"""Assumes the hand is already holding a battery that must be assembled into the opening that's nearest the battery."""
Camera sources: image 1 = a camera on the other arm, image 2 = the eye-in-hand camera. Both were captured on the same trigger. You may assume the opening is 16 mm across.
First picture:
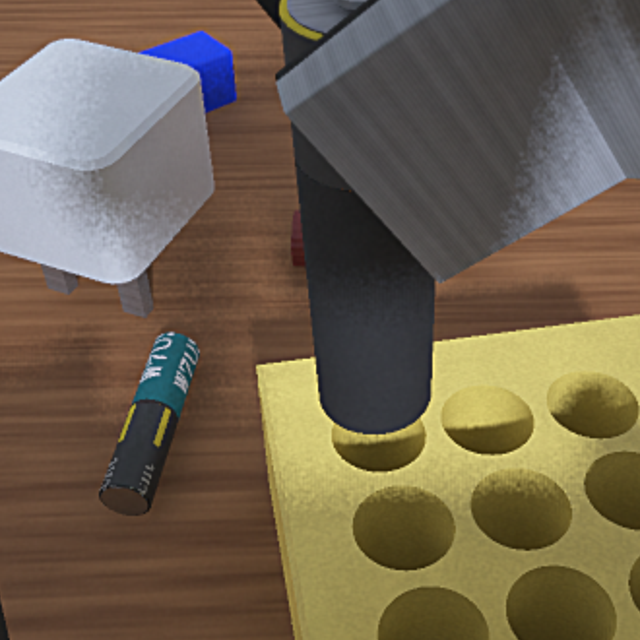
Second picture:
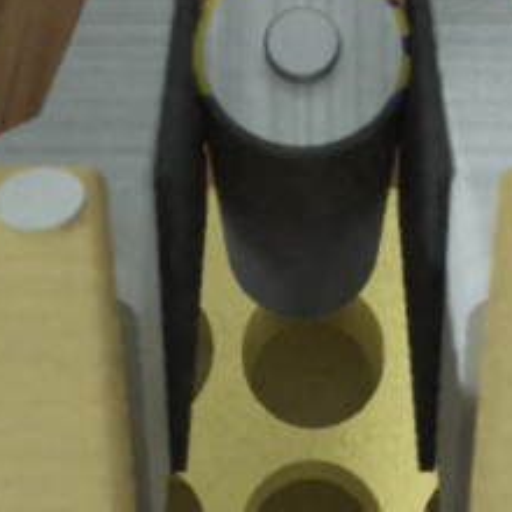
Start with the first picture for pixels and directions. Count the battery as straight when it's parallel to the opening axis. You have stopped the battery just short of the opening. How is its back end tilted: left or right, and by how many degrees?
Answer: Left, 2°
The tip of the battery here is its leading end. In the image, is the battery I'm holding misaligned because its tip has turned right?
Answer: Yes
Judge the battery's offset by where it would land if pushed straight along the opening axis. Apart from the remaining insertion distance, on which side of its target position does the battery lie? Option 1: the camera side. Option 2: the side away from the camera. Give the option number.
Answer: 1
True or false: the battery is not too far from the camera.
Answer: True
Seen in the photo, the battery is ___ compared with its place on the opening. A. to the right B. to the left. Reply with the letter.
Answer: B
